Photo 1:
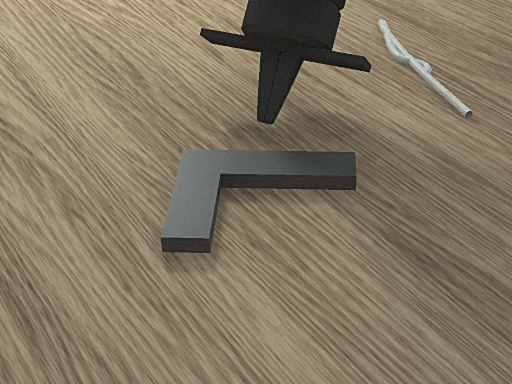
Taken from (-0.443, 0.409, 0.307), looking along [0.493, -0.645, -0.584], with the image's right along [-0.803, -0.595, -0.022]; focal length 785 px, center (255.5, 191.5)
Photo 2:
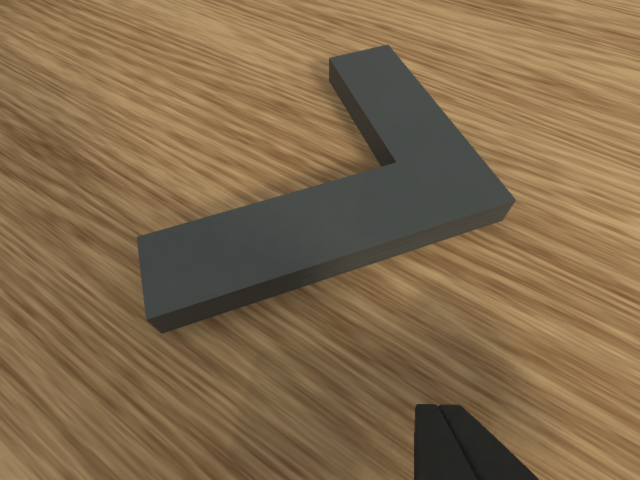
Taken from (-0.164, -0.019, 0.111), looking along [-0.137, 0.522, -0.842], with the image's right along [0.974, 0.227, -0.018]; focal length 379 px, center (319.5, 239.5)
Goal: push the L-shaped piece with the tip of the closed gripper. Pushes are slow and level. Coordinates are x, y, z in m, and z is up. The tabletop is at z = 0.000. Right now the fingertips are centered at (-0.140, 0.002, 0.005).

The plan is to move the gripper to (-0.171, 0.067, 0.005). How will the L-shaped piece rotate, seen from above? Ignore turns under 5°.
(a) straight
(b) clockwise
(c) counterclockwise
a
